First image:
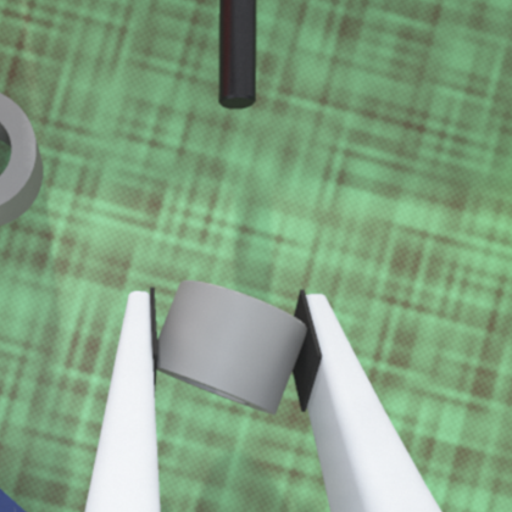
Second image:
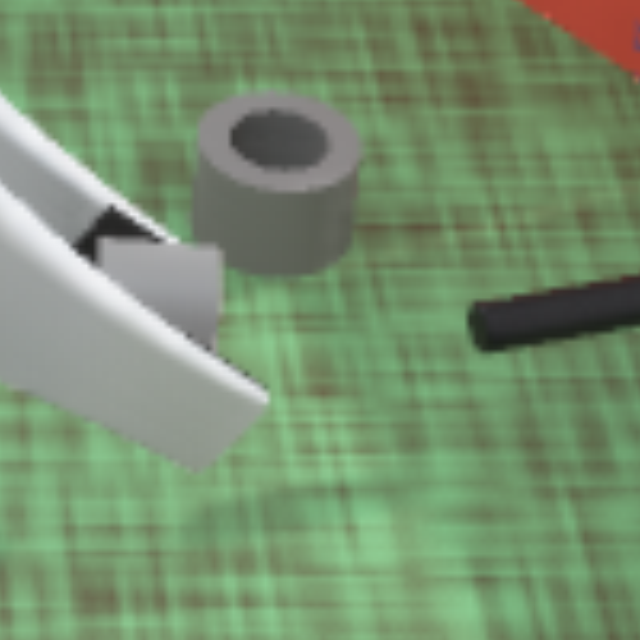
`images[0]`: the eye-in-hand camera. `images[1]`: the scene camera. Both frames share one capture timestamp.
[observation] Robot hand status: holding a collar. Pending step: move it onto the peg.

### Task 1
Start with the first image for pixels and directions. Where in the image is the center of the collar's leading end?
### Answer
(243, 306)
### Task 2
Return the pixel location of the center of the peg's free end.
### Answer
(237, 103)
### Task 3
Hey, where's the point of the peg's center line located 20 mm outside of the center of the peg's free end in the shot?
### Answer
(236, 209)
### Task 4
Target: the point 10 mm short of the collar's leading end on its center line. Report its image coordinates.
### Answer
(222, 358)
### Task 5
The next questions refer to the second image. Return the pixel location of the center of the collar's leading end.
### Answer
(212, 339)
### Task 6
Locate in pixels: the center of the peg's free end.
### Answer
(477, 328)
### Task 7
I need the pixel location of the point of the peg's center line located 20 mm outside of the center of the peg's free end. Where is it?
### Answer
(339, 352)
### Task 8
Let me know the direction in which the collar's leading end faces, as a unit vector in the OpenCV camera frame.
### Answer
[1.00, 0.08, -0.04]
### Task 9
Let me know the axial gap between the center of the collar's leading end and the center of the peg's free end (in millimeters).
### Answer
39
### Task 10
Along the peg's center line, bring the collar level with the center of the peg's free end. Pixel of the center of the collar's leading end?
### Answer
(482, 293)
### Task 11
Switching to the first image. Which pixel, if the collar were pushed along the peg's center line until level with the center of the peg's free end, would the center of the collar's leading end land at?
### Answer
(244, 90)
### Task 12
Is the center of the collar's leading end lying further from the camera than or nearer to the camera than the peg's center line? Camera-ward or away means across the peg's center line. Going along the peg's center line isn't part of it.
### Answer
Nearer
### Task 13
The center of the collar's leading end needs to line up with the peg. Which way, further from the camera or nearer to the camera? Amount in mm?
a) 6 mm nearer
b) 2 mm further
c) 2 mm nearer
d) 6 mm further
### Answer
d
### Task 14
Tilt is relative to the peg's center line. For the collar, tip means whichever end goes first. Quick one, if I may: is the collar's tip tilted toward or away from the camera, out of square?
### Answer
Away
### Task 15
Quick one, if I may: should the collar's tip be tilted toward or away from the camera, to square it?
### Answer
Toward
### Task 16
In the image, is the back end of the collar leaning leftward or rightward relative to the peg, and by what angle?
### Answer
Leftward, 20°
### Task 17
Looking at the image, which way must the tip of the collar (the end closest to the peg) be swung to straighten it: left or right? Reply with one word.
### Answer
left
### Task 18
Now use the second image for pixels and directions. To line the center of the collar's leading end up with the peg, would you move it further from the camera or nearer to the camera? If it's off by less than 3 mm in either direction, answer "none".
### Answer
Further
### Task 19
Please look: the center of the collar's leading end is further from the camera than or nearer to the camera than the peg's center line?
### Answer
Nearer
